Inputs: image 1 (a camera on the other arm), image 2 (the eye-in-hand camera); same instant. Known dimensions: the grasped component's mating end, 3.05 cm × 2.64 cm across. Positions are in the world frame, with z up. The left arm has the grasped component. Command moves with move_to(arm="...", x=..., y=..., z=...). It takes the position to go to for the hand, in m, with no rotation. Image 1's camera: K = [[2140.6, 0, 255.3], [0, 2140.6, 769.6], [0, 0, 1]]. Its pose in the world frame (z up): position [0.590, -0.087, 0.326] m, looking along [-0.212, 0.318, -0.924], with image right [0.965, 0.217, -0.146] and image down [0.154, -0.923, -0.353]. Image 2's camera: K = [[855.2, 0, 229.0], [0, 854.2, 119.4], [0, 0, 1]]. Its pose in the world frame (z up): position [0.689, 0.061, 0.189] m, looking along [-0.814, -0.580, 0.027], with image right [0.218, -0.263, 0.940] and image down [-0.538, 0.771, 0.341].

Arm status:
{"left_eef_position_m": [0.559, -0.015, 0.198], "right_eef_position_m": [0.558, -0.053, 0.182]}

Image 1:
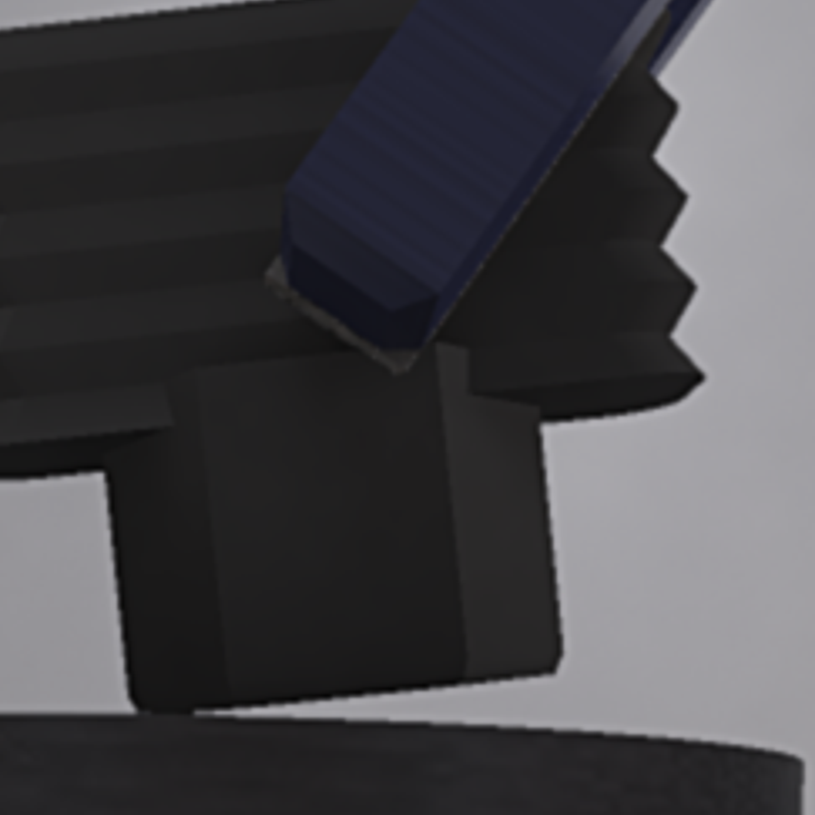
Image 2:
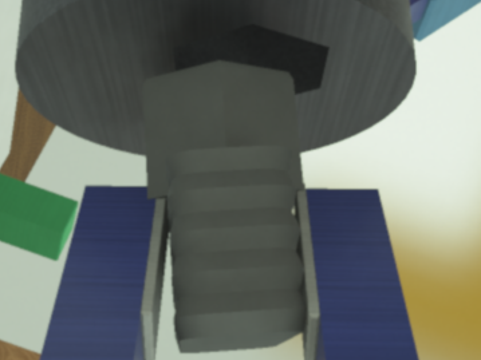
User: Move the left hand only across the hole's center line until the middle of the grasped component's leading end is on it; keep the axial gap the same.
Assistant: move_to(arm="left", x=0.560, y=-0.017, z=0.204)

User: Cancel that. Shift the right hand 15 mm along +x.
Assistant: move_to(arm="right", x=0.573, y=-0.053, z=0.182)
